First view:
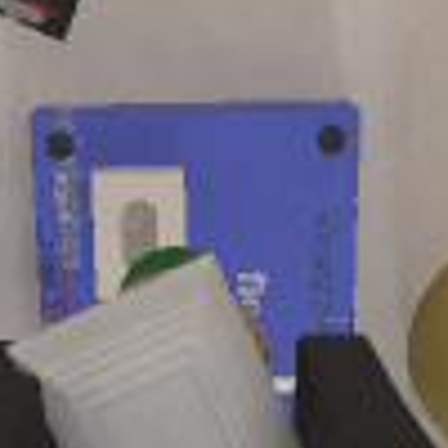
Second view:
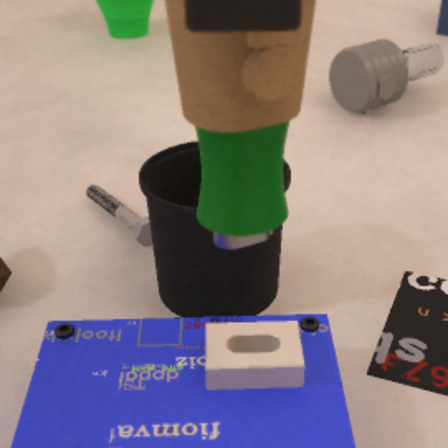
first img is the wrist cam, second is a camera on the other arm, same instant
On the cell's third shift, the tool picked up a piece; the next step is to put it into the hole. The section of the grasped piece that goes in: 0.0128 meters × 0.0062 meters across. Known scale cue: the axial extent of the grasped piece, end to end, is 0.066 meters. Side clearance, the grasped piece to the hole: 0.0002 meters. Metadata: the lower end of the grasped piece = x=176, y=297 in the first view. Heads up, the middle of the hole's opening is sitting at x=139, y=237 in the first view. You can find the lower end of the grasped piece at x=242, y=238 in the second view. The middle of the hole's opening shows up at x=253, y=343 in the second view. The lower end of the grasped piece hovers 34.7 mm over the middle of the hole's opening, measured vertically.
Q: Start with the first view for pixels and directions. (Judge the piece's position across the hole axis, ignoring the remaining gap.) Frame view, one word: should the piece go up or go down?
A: up
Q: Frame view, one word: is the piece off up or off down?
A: down
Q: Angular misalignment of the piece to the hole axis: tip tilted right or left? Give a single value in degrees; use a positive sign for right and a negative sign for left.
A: 1
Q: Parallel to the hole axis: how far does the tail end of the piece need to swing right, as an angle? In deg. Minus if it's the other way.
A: 1
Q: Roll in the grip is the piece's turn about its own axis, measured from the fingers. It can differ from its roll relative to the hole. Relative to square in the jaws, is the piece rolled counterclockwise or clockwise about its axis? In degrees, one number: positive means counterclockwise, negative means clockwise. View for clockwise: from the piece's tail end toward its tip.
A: 24
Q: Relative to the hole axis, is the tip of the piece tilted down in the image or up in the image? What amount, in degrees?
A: 0 deg
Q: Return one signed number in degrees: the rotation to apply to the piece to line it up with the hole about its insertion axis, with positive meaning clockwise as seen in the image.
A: 24
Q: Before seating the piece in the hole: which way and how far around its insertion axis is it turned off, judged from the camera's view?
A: counterclockwise 24°
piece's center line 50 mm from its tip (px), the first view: x=175, y=401
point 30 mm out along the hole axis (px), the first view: x=135, y=274
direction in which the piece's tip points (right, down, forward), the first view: [0.00, -0.37, 0.93]
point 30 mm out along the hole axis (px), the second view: x=254, y=240
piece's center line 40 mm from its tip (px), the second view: x=241, y=45
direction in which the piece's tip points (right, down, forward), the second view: [0.00, 0.82, 0.58]
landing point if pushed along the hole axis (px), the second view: x=243, y=361
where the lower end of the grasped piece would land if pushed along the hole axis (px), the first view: x=175, y=250
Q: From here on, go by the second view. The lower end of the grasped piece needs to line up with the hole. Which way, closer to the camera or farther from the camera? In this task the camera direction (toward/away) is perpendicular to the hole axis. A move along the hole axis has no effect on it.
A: farther
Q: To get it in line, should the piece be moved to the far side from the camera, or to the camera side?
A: To the far side from the camera, 6.7 mm.
